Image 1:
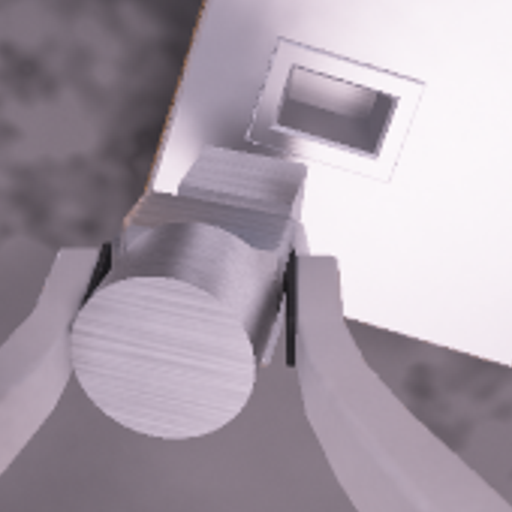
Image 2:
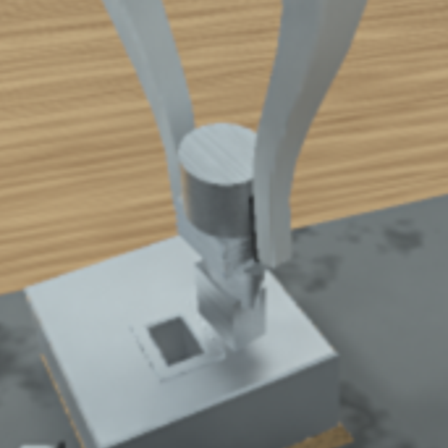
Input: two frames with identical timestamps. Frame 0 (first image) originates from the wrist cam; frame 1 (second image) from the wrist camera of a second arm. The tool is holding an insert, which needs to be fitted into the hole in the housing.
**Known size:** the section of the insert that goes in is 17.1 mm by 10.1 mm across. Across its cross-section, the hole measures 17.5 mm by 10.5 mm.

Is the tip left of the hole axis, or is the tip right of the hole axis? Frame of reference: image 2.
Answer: Right
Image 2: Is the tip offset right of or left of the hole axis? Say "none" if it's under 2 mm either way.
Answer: Right
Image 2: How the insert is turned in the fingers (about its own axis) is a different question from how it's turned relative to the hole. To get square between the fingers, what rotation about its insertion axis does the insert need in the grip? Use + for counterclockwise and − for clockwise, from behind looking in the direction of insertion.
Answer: 6.6°
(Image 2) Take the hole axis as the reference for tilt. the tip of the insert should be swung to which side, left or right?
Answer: right
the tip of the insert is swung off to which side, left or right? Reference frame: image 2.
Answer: left
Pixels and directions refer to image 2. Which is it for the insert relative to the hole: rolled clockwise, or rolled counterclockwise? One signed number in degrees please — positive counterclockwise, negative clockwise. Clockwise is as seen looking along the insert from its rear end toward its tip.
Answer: 10.2
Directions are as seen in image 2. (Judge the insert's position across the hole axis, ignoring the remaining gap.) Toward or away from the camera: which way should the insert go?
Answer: Away from the camera
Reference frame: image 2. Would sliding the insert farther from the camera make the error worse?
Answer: No
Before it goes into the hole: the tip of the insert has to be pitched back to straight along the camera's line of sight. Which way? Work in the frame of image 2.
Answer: Toward the lens
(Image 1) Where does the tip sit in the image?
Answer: (253, 182)
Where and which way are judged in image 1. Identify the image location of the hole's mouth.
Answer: (334, 112)
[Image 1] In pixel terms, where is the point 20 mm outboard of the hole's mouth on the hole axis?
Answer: (340, 156)
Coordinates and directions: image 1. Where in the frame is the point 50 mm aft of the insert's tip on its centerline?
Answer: (183, 317)
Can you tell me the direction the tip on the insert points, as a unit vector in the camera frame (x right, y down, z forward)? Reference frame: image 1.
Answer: [0.18, -0.19, 0.96]
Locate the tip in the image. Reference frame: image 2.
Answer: (231, 324)
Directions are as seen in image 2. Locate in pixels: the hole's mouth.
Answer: (175, 338)
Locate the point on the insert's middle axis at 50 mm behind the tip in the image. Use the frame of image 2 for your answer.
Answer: (225, 187)
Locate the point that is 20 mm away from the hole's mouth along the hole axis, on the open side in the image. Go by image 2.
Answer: (165, 282)
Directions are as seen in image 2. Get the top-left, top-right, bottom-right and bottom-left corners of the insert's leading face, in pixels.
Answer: (199, 314), (228, 298), (264, 334), (234, 352)
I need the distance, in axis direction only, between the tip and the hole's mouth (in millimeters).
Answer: 6.8 mm
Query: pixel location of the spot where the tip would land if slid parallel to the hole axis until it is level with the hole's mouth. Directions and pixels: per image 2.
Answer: (233, 342)
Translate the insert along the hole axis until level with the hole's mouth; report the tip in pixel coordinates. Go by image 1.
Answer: (254, 166)
